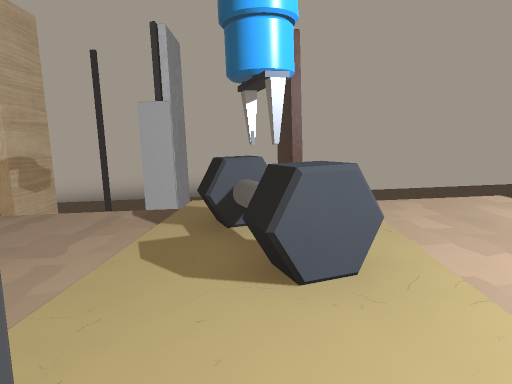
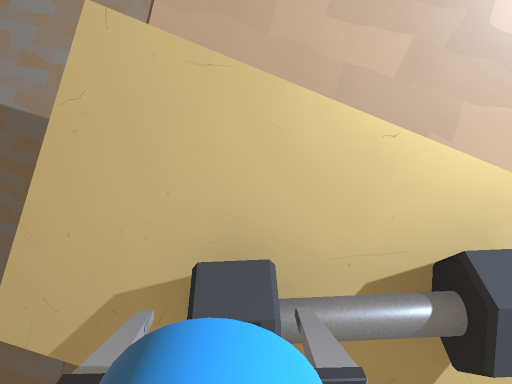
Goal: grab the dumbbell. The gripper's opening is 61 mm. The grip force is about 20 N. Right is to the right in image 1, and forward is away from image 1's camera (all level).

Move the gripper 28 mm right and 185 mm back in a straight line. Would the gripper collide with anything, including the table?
No
